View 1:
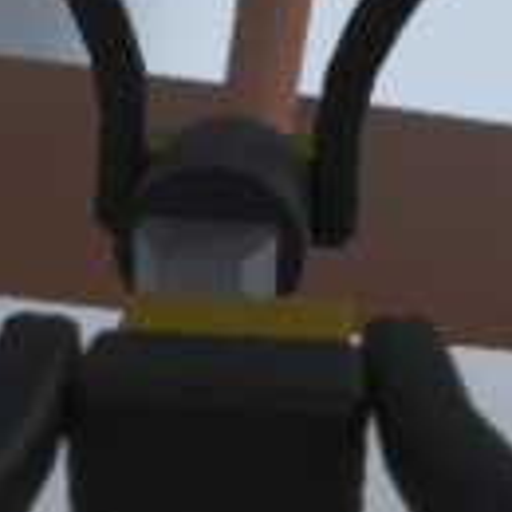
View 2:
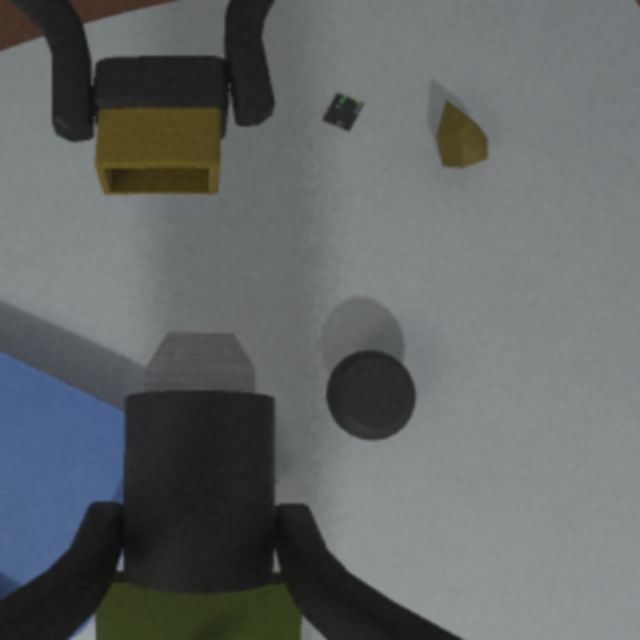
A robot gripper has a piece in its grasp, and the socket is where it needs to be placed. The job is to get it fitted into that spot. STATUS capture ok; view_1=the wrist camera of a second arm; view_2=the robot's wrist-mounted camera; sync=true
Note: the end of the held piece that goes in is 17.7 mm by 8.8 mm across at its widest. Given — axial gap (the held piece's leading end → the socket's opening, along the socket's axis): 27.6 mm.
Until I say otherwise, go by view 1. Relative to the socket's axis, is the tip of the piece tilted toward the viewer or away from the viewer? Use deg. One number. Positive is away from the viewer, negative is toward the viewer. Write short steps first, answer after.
Tip at (198, 281)
50 mm back along its center line: (237, 172)
If it were straight, that would be at (237, 172)
The difference has a component of 0.0 px toward the viewer
At about 5.91 px/mm, that's 0.0 / 5.91 = 0.0 mm
Its rear end leans asin(0.0 / 50) = 0° that way
Final answer: 0
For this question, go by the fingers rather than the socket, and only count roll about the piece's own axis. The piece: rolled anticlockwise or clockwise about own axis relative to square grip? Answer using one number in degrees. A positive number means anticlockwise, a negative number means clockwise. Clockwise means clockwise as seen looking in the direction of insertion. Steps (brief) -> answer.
Across its tip, its midline runs from (154, 279) to (242, 284)
Square in the fingers, that would run from (154, 279) to (242, 284)
So it's rolled about 0°
Final answer: 0
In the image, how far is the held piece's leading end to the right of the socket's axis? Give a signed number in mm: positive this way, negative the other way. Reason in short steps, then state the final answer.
Tip at (198, 281), socket at (239, 352)
Gap along the axis ≈ 27.6 mm
Pushed straight in, it lands at (163, 380)
Its miss has a component of 65.9 px to the left
Scale that way ≈ 10.2 px/mm
Offset = 65.9 / 10.2 = 6.5 mm
Final answer: -6.5
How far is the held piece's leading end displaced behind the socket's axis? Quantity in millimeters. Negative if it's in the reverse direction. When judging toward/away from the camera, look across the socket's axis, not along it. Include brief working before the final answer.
View 1: tip at (198, 281), socket at (239, 352)
View 2: tip at (200, 335), socket at (158, 180)
Let g be the gap along the axis, d the offset away from view 1's camera, and s the offset to the right in view 1
s ≈ -6.5 mm
In view 1 it looks 7.3 mm out along the axis: 0.42 g - 0.9 d - 0.06 s = 7.3
In view 2 it looks 25.8 mm out along the axis: 0.89 g + 0.44 d + 0.15 s = 25.8
Solving: g = 27.5 mm, d = 5.2 mm
Final answer: 5.2
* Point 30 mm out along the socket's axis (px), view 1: (262, 251)
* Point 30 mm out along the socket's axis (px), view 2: (153, 345)
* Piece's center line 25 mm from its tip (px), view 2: (199, 484)
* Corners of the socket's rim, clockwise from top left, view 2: (103, 169), (211, 168), (210, 192), (110, 192)
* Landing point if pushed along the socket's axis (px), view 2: (201, 189)
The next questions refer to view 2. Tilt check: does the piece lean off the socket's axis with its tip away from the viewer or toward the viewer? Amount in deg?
0°
